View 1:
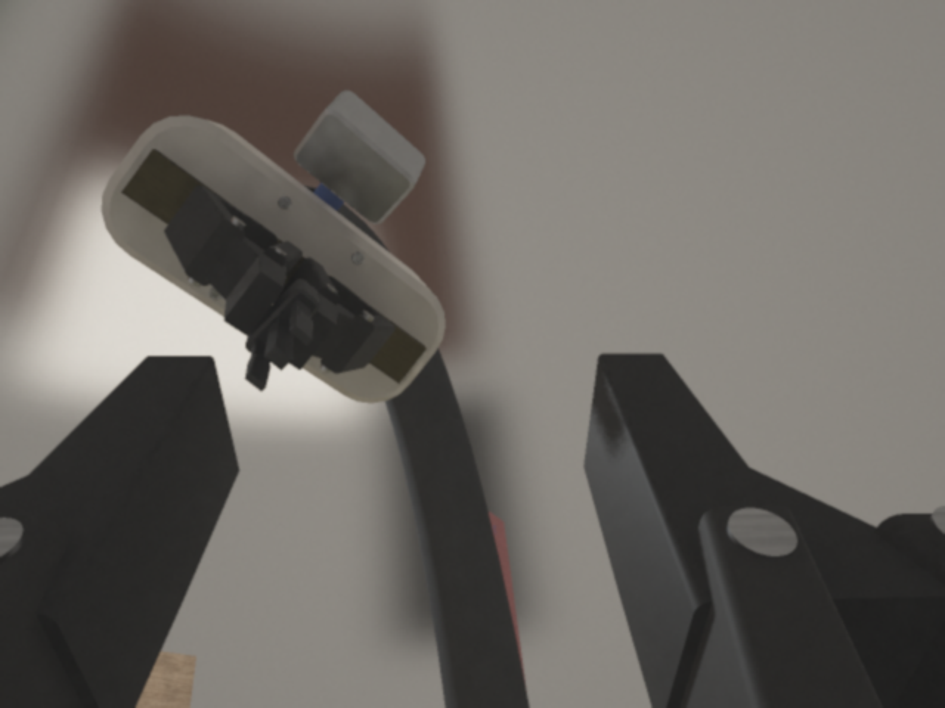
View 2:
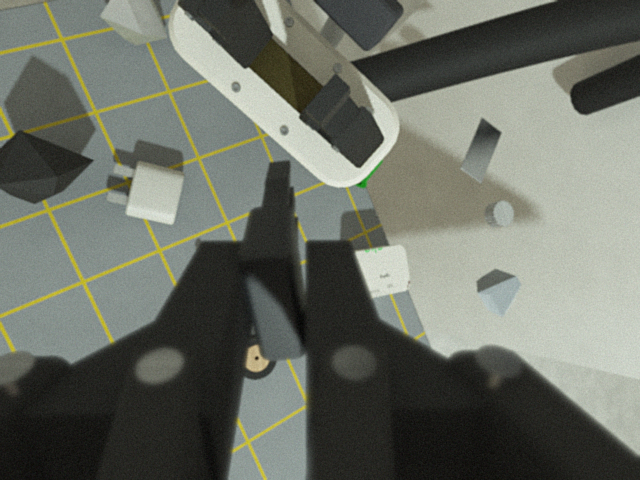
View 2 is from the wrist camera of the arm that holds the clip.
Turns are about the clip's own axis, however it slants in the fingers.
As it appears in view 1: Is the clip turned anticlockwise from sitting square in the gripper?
No
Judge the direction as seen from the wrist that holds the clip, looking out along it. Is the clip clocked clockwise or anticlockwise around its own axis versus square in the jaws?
Anticlockwise
